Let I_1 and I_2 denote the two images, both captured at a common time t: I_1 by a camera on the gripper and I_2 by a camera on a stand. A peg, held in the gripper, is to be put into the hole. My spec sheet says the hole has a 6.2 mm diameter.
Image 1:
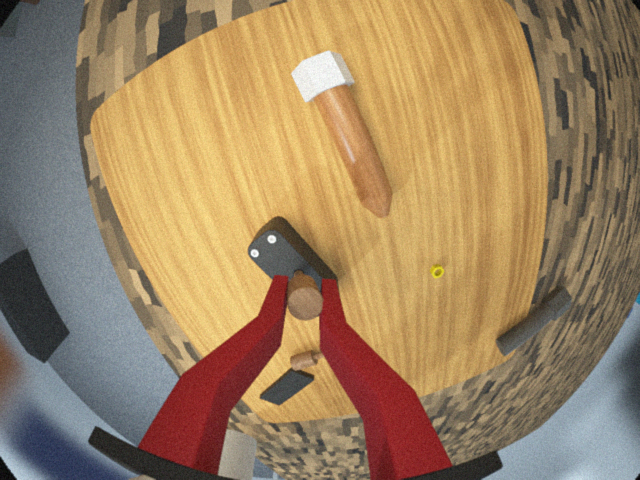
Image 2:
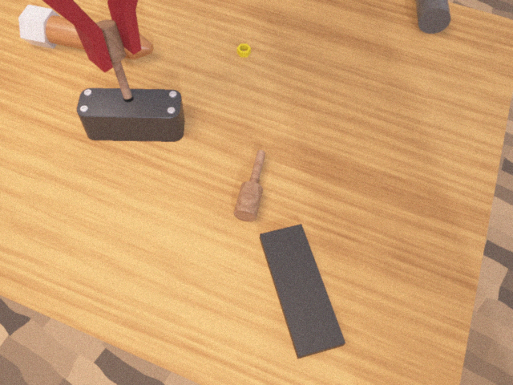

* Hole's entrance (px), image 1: (298, 274)
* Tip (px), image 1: (298, 274)
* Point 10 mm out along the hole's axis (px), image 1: (297, 283)
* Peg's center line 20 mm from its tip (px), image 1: (300, 284)
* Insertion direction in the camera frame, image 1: [-0.03, -0.40, 0.92]
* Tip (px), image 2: (128, 97)
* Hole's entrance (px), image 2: (128, 98)
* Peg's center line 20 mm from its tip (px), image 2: (118, 69)
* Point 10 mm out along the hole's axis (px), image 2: (125, 87)
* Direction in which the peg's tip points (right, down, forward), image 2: [0.12, 0.73, 0.67]
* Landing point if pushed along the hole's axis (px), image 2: (128, 98)
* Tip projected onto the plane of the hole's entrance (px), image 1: (298, 273)
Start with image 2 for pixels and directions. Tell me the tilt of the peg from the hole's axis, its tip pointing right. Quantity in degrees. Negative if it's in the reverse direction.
3
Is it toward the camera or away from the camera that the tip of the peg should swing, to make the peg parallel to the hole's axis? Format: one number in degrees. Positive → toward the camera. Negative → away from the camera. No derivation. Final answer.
-18
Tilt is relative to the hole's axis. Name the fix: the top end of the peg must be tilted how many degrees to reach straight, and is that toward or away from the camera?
18 degrees toward the camera
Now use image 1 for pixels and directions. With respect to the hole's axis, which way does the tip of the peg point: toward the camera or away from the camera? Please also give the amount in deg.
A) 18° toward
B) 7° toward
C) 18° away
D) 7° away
C
